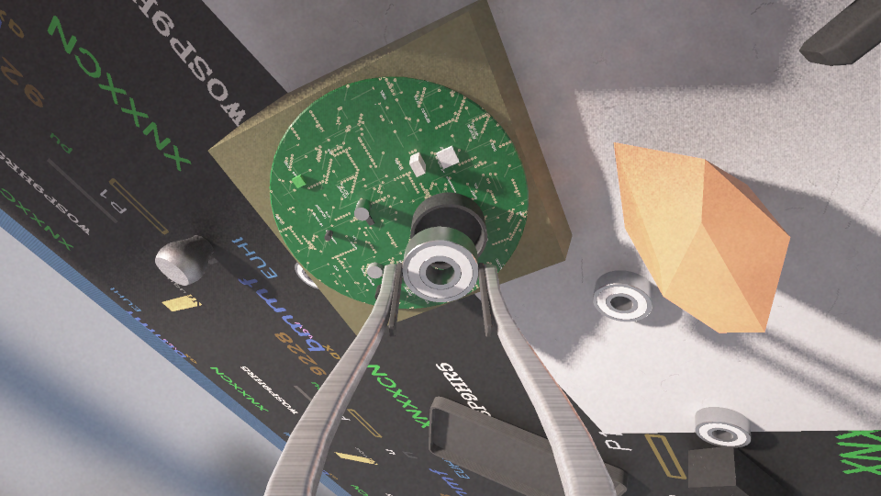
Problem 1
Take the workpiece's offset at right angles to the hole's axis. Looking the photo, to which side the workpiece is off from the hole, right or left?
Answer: Left

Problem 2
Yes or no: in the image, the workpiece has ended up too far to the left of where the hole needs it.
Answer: Yes

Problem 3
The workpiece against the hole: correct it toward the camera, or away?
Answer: away

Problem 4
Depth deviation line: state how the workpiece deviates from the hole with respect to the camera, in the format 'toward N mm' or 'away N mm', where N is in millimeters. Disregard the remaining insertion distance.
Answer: toward 1.7 mm
